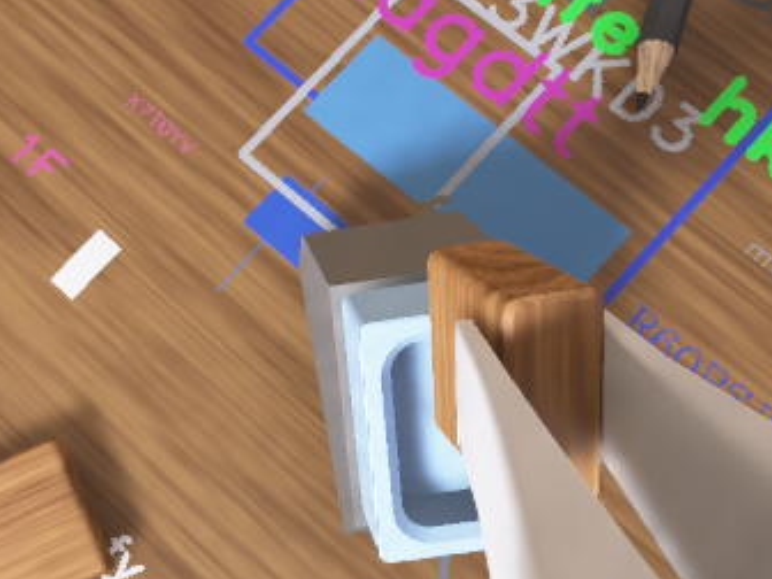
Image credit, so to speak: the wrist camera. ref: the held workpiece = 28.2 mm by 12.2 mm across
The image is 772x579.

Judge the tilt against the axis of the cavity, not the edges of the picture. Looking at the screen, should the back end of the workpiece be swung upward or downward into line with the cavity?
downward

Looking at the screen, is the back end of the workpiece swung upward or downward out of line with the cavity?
upward

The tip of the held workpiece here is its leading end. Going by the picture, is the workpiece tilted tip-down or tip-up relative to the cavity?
tip-down

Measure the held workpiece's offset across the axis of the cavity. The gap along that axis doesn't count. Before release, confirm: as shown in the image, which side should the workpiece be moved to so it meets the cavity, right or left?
Right

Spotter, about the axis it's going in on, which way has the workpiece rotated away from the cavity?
Clockwise

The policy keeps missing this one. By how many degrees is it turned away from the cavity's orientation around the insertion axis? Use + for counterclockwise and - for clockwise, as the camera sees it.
-2°

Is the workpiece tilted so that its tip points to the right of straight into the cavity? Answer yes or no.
no

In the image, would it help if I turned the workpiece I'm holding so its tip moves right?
Yes

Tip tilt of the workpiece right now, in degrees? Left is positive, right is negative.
+4°

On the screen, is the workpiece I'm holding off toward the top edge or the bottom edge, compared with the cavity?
top
